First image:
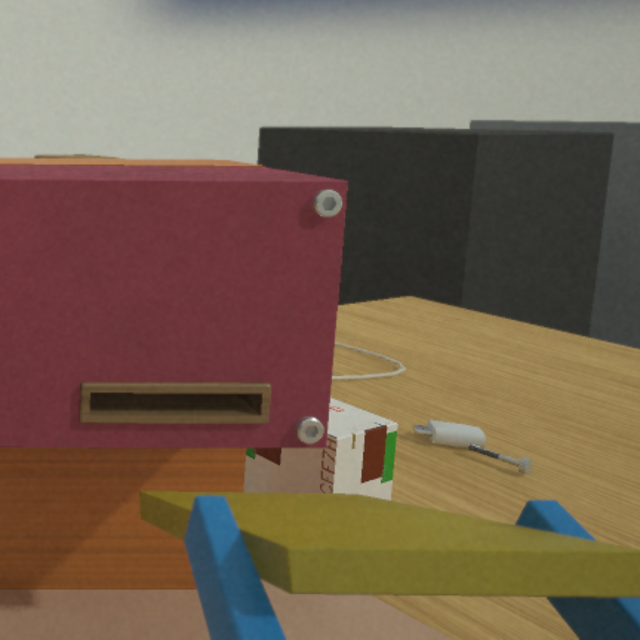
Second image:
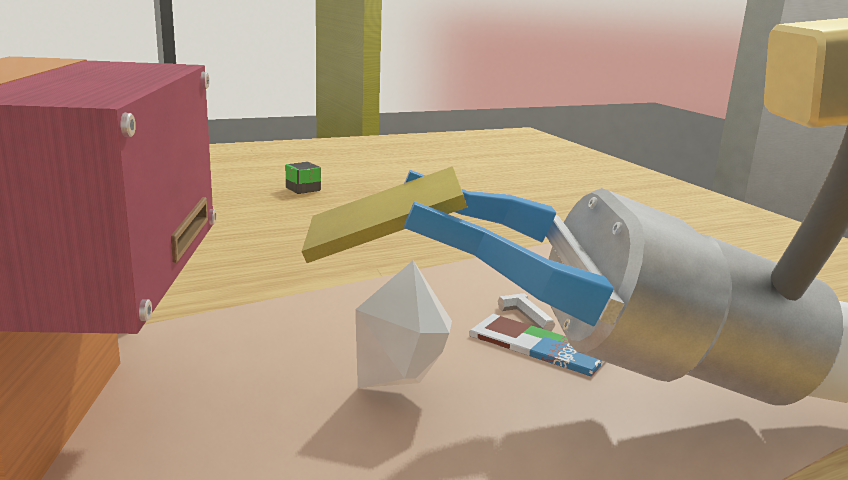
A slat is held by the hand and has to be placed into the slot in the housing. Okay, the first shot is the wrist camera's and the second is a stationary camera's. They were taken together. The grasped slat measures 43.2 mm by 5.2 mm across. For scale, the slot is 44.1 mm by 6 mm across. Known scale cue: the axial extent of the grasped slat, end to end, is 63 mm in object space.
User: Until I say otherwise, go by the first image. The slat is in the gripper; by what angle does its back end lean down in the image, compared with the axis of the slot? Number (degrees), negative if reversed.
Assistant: -22
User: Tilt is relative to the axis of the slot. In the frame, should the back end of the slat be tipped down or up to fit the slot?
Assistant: down
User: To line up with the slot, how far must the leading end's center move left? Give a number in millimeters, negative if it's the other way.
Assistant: -0.2
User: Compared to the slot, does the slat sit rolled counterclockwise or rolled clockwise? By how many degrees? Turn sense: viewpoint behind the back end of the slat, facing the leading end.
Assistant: 1° clockwise
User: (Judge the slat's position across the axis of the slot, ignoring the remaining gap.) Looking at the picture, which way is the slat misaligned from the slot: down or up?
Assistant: Down
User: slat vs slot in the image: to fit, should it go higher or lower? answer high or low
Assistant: high
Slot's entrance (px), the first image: (176, 404)
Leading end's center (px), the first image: (248, 506)
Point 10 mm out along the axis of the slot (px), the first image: (189, 420)
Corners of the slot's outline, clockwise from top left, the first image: (90, 392), (262, 393), (261, 415), (89, 415)
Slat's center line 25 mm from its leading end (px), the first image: (312, 525)
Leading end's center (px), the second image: (309, 238)
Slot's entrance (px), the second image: (193, 227)
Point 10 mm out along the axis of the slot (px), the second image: (219, 228)
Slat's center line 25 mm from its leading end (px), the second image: (369, 217)
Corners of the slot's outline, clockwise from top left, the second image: (205, 203), (206, 217), (178, 255), (177, 239)
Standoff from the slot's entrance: 45.0 mm
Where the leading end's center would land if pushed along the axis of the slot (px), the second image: (193, 235)
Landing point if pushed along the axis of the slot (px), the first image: (174, 415)
